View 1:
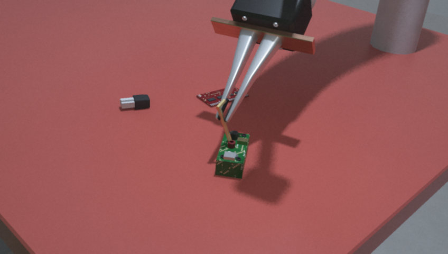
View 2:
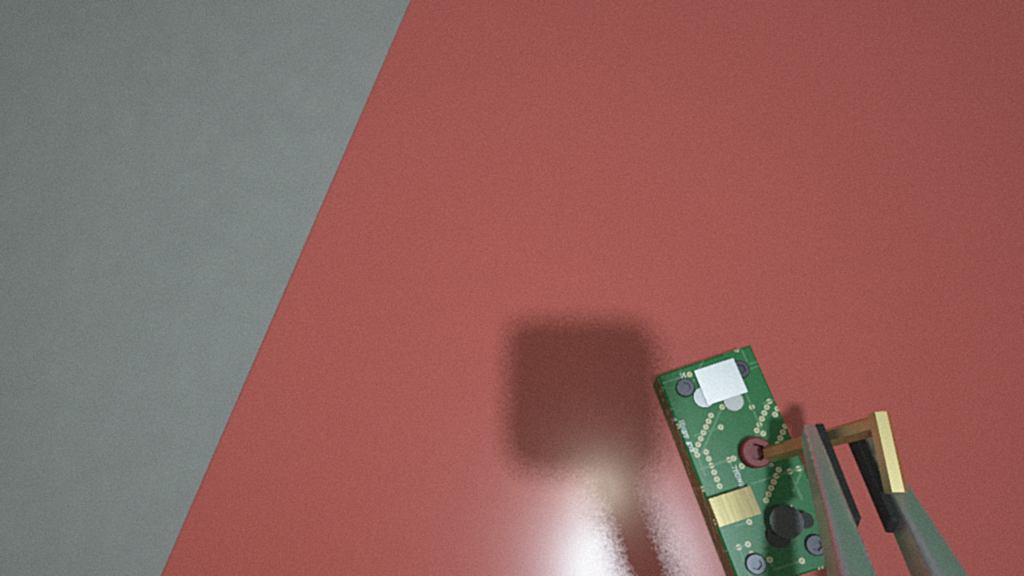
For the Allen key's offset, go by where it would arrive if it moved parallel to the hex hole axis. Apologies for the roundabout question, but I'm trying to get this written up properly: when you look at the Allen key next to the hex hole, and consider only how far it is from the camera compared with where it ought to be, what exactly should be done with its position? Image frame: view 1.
Move it closer to the camera
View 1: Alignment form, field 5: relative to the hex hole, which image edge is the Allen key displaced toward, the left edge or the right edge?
Left edge
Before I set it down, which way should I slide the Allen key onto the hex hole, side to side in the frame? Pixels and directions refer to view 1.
Right
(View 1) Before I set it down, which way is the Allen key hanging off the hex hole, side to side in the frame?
Left
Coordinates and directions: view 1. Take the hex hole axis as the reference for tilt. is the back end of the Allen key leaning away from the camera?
yes
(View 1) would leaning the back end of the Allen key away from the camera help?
no
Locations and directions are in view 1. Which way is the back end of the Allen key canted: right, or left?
It's canted left.
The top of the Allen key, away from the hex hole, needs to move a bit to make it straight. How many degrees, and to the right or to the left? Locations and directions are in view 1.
21.9° to the right
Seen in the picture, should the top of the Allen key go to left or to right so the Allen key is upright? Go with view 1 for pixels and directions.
right
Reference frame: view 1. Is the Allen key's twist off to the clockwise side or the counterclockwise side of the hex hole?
clockwise
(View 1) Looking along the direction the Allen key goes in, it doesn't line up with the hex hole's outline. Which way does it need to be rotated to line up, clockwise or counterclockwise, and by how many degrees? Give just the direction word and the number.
counterclockwise 18.0
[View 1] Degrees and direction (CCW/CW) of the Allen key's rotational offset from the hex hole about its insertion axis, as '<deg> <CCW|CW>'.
18.0 CW
